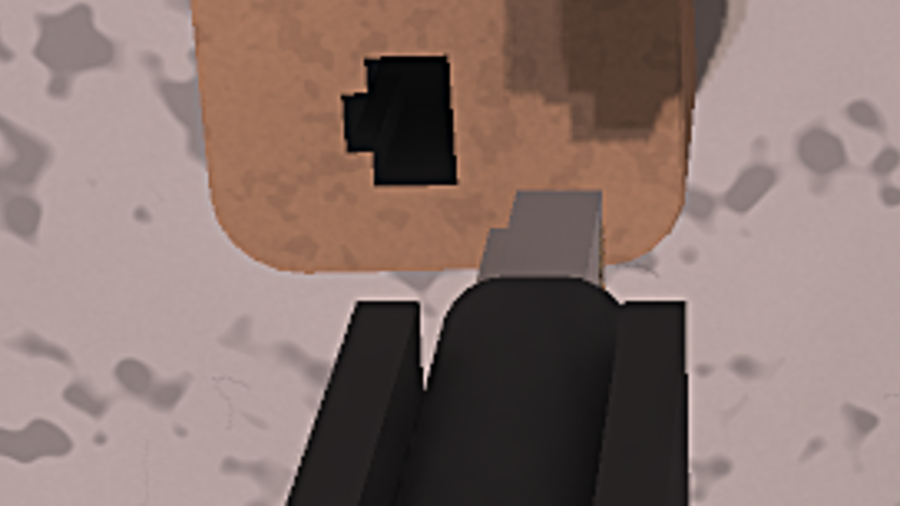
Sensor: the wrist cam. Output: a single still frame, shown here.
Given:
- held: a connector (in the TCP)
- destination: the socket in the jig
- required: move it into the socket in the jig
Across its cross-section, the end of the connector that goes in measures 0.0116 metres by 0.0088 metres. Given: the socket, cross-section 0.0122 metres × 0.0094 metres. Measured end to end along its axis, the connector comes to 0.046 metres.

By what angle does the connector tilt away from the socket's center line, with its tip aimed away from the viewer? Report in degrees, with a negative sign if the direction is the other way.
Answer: -1

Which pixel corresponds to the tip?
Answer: (561, 254)

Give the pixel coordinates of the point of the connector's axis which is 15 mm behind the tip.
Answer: (539, 366)

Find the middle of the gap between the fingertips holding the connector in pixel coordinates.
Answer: (528, 420)

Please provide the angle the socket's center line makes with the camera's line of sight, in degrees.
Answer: 29 degrees

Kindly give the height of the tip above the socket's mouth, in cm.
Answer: 1.74 cm

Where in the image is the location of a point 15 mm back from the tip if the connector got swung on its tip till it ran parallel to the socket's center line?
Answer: (540, 363)

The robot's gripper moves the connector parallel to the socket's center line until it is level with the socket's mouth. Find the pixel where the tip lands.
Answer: (582, 148)

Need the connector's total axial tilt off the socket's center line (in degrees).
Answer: 1 degree
